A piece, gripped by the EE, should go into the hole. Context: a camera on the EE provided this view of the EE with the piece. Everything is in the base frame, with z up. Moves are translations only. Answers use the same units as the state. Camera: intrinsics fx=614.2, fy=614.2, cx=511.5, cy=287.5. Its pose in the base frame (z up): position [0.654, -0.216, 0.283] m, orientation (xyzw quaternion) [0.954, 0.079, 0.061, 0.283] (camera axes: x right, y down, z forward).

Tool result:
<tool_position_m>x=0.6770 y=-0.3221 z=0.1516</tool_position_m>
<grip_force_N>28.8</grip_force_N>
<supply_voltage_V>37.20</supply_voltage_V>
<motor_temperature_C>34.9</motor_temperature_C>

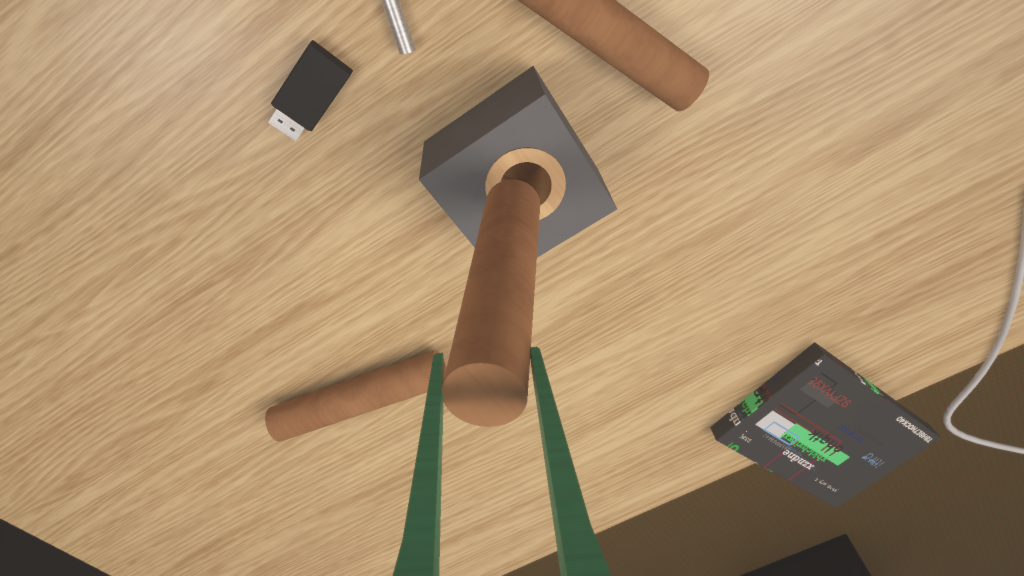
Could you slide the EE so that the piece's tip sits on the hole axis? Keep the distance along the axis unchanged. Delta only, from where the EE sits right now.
x=0.0066 y=0.0012 z=0.0000
